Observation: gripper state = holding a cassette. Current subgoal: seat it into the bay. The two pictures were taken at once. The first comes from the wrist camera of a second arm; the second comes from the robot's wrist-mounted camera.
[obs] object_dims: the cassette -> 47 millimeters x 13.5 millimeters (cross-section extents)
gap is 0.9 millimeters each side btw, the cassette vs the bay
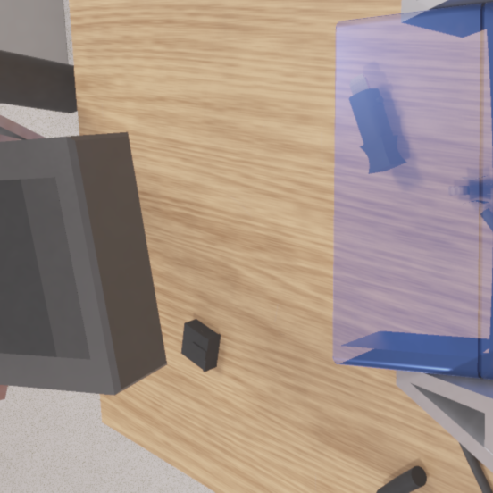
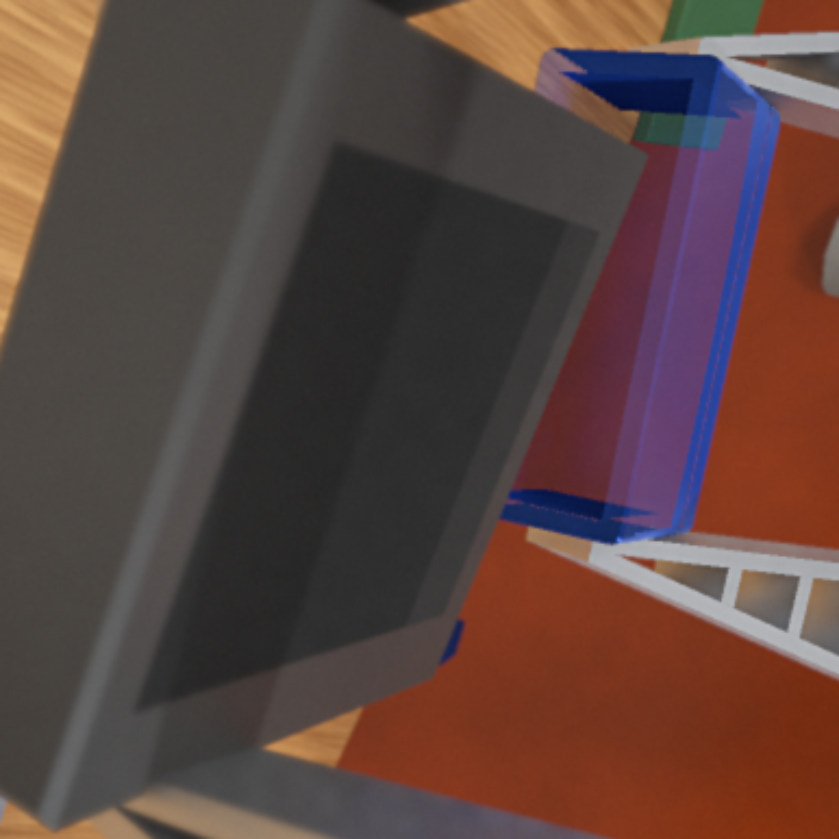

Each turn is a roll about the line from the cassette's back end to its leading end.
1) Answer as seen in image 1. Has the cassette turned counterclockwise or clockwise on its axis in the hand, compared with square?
counterclockwise
